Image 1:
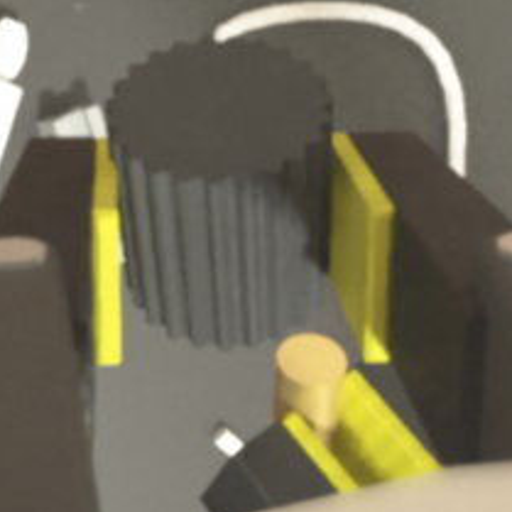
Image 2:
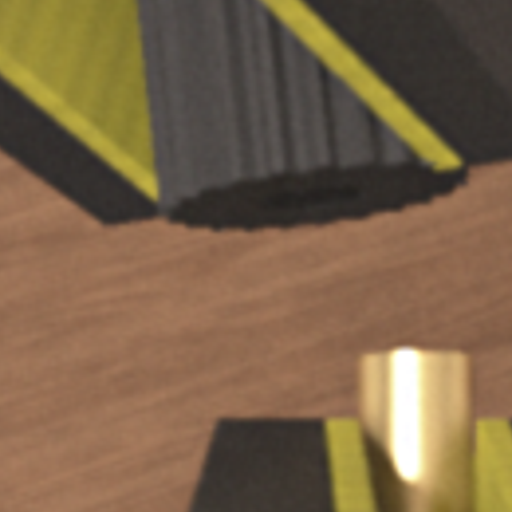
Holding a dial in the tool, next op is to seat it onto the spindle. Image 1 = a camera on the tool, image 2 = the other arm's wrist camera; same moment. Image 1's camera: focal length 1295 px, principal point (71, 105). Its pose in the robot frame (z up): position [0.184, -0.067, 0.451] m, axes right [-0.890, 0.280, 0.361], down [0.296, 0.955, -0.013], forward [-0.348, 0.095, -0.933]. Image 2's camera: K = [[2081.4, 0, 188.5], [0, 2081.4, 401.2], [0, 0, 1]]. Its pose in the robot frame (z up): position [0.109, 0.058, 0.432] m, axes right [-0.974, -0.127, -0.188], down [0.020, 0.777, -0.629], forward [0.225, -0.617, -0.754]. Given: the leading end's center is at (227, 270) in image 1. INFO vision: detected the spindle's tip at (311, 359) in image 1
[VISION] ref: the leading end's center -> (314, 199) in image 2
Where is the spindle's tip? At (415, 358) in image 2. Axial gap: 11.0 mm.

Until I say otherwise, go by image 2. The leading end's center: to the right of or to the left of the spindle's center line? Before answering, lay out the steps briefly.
Leading end at (314, 199), spindle at (415, 358)
Gap along the axis ≈ 11.0 mm
Pushed straight on, it lands at (315, 370)
Its miss has a component of 100.0 px left
Scale that way ≈ 16.24 px/mm
Offset = 100.0 / 16.24 = 6.2 mm
So: left
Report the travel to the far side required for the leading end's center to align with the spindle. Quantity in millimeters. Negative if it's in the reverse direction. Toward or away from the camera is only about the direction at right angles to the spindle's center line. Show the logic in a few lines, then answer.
Image 2: leading end at (314, 199), spindle at (415, 358)
Image 1: leading end at (227, 270), spindle at (311, 359)
Let g be the gap along the axis, d the offset away from image 2's camera, and s the offset to the right in image 2
s ≈ -6.2 mm
In image 2 it looks 10.3 mm out along the axis: 0.99 g - 0.11 d = 10.3
In image 1 it looks -9.0 mm across the axis (right is positive): -0.75 d + 0.66 s = -9.0
Solving: g = 11.1 mm, d = 6.5 mm
So: -6.5
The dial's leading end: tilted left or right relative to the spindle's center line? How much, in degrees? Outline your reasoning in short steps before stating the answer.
Leading end at (314, 199)
10 mm back along its center line: (296, 47)
If it were straight, that would be at (313, 45)
The difference has a component of 16.8 px left
At about 15.54 px/mm, that's 16.8 / 15.54 = 1.1 mm
Its tail end leans asin(1.1 / 10) = 6° that way, so its leading end points right
So: 6 degrees right
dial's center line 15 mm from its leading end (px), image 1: (220, 158)
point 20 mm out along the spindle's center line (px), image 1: (328, 211)
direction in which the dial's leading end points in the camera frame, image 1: [0.12, 0.76, 0.64]
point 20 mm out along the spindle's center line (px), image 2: (412, 32)
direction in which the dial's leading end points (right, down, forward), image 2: [0.11, 0.99, -0.10]
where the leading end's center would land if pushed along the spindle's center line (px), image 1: (223, 348)
